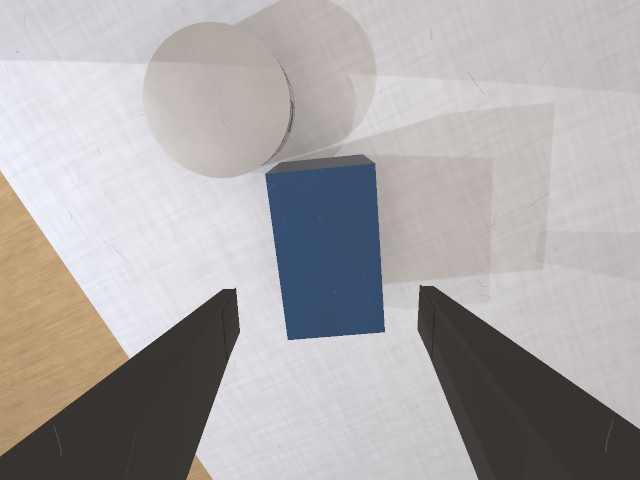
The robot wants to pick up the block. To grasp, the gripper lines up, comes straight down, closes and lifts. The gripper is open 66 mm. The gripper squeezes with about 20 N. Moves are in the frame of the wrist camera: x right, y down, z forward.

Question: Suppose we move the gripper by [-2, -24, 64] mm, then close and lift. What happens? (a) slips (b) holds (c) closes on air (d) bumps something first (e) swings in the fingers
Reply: c

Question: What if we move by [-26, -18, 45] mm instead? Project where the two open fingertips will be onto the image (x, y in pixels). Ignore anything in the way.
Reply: [203, 256] and [340, 253]

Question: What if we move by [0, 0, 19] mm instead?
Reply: [247, 302] and [406, 299]

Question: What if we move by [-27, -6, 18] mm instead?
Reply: [182, 288] and [341, 286]

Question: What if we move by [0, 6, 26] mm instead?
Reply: [251, 311] and [403, 309]

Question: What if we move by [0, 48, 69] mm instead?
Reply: [264, 375] and [386, 374]

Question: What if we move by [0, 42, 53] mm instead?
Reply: [260, 375] and [391, 373]

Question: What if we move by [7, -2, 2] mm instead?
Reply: [257, 303] and [434, 300]

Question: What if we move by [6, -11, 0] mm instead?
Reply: [253, 281] and [433, 278]
